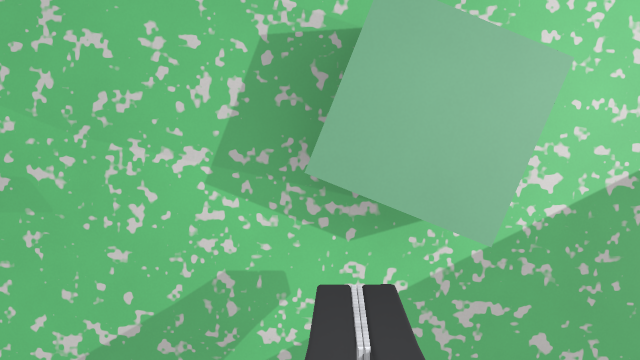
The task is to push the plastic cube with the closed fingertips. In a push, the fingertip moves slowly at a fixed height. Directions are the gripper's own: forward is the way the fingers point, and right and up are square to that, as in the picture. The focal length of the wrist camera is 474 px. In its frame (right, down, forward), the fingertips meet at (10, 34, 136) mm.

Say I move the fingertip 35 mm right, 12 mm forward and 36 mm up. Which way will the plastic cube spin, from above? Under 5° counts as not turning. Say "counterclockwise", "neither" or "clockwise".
counterclockwise

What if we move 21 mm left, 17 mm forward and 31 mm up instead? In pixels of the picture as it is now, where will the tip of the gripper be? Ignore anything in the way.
(283, 175)

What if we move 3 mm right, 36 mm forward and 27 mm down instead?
(354, 298)
